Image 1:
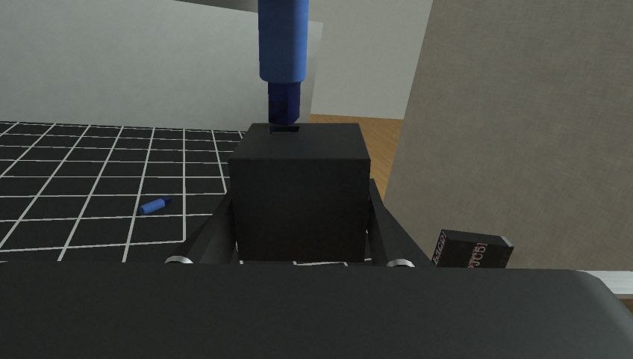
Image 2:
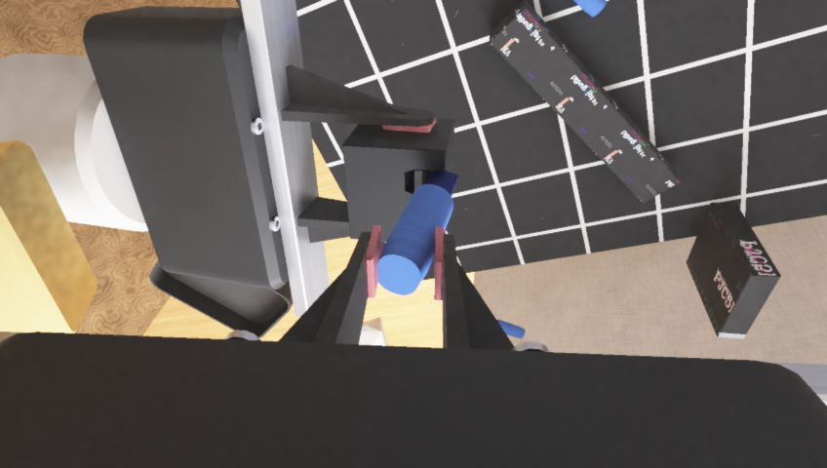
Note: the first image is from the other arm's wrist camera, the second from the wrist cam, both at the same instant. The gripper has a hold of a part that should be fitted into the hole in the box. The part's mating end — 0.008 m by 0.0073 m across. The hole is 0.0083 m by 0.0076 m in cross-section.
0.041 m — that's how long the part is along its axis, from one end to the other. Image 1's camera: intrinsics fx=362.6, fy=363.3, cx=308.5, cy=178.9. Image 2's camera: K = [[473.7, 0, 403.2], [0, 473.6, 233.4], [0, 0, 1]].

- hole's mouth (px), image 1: (283, 130)
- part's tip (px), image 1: (282, 120)
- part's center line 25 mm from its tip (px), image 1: (283, 26)
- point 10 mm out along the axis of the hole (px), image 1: (281, 93)
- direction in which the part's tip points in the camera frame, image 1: [-0.05, 0.86, 0.52]
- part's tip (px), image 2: (442, 182)
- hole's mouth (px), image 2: (417, 182)
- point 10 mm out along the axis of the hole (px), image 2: (412, 198)
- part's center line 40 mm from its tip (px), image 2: (399, 271)
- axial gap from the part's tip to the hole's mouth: 0.001 m
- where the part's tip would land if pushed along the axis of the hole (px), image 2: (443, 181)
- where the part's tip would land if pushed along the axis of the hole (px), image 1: (282, 123)
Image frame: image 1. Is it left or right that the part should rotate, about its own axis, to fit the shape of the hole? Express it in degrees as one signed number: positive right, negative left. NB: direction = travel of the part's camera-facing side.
14
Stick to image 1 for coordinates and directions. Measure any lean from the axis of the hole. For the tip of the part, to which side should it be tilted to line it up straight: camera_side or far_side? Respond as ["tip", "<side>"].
["tip", "camera_side"]
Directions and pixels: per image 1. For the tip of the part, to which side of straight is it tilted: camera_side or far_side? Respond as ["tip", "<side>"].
["tip", "far_side"]
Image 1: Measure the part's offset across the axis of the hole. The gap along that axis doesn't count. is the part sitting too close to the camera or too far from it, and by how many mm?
too far from the camera, 7 mm
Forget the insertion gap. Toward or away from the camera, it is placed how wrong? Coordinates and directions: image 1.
Too far away from the camera
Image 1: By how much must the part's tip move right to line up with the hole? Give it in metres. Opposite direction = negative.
0.000
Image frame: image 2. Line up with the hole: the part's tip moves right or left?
left
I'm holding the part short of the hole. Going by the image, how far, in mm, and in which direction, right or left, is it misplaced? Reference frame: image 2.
7 mm, right
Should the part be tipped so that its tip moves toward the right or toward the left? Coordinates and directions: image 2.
Its tip should move toward the left.
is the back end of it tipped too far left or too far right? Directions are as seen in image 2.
left
